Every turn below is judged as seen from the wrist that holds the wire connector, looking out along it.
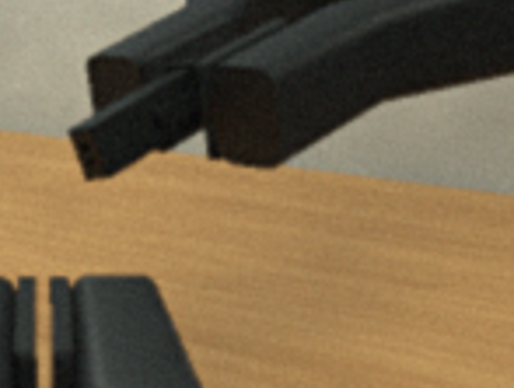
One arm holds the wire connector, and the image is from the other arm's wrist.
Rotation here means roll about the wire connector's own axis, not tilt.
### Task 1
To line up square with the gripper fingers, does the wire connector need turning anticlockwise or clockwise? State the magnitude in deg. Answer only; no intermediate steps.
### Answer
anticlockwise, 14°
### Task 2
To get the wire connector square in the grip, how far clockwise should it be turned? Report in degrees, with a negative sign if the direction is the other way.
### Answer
-14
